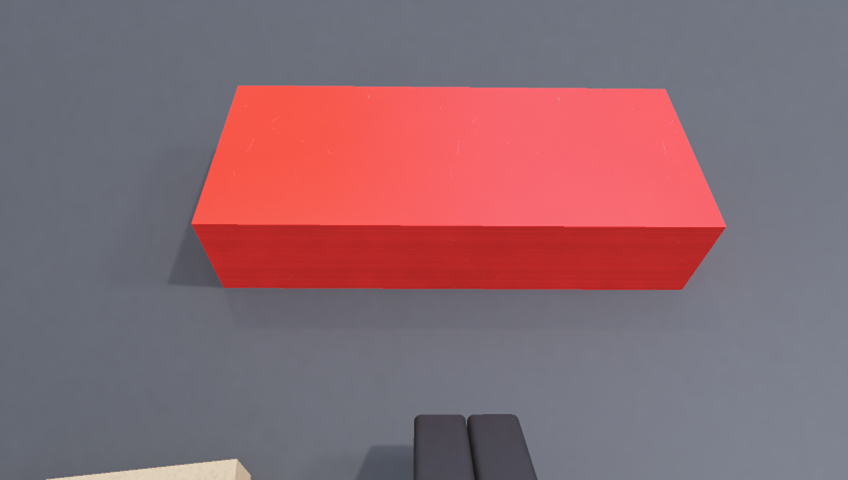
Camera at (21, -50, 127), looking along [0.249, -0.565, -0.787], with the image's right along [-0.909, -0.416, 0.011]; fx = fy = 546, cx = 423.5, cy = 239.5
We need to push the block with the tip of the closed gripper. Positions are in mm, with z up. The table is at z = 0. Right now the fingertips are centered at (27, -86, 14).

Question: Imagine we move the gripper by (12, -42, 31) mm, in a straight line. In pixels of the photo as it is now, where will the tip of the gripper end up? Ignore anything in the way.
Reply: (495, 187)

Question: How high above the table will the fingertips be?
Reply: 45 mm

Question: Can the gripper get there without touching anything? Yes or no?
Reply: Yes

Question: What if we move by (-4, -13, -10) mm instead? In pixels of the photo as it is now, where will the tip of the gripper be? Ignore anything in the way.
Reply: (500, 415)
